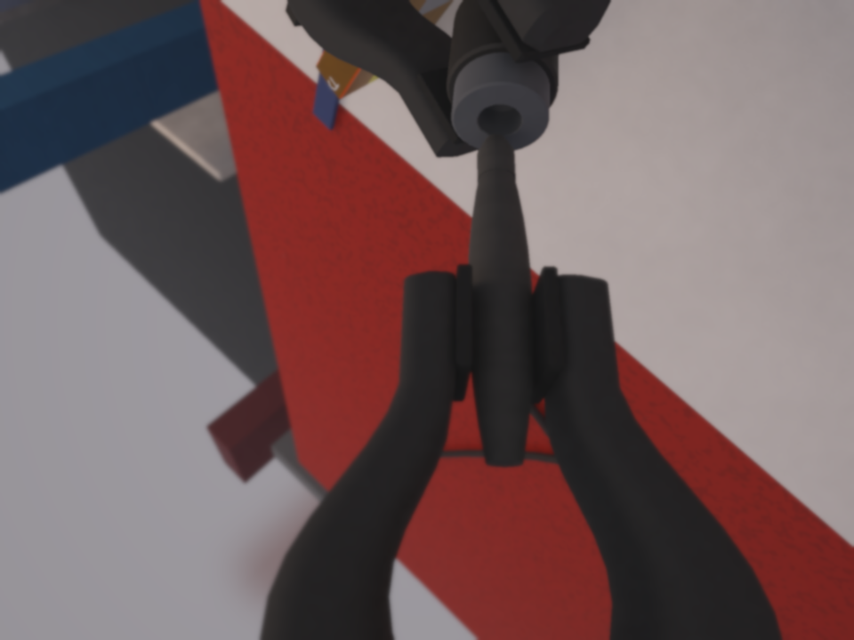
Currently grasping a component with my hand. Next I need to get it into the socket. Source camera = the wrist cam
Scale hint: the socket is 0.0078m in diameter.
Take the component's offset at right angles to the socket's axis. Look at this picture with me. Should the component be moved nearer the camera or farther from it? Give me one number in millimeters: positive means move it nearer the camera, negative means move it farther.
+4.0 mm

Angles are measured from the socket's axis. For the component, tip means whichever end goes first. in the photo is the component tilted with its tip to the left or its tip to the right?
left

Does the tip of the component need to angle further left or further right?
Further right
